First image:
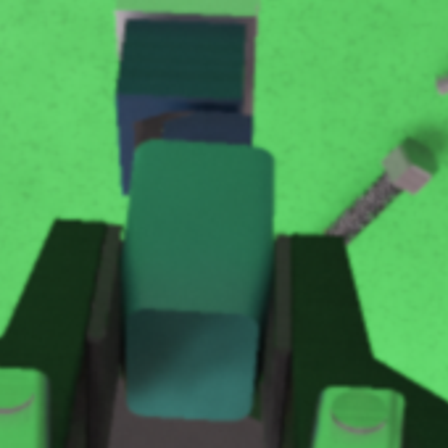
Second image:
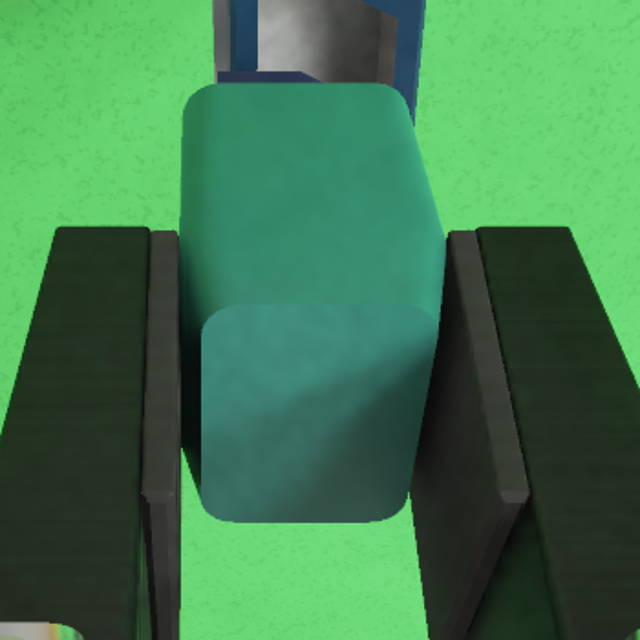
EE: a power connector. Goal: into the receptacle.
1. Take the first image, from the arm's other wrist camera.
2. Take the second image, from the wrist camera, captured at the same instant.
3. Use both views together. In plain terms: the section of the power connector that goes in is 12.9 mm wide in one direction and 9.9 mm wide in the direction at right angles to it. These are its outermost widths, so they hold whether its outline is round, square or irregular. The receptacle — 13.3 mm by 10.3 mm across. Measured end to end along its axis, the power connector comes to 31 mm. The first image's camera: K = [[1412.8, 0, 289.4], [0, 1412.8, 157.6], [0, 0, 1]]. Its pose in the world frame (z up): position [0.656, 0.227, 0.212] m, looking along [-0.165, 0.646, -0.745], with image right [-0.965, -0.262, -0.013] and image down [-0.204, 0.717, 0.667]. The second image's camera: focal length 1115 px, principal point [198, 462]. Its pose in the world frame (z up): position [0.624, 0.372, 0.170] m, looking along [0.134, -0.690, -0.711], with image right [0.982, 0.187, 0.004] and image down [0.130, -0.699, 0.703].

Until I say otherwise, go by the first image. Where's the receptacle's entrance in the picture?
[179, 152]
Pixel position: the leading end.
[207, 153]
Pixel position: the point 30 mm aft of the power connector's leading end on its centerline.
[190, 362]
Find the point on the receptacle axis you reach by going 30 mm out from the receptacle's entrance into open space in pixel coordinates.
[158, 367]
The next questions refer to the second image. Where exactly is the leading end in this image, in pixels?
[281, 151]
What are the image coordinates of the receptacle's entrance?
[325, 83]
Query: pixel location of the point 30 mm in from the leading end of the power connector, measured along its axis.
[310, 416]
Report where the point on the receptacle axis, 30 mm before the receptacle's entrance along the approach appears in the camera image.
[373, 286]
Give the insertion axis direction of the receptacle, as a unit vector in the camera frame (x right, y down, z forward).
[0.00, -0.63, 0.77]
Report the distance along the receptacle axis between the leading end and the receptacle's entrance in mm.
3.6 mm
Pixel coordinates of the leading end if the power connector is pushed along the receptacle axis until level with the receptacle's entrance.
[279, 132]
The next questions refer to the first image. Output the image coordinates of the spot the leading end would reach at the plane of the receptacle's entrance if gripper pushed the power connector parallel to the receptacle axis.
[209, 130]
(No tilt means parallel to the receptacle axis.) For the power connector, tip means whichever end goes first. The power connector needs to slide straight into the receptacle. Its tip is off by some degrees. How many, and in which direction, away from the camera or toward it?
4.8 degrees, away from the camera.
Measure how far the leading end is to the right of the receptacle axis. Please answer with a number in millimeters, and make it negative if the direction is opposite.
3.2
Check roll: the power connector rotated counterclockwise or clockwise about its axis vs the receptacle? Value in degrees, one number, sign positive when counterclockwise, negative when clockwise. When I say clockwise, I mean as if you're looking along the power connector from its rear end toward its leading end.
-1.8
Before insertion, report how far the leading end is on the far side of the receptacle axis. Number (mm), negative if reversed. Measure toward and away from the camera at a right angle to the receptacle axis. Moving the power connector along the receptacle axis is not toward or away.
-4.0
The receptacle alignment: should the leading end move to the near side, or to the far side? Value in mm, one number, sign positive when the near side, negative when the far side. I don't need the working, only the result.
-4.0
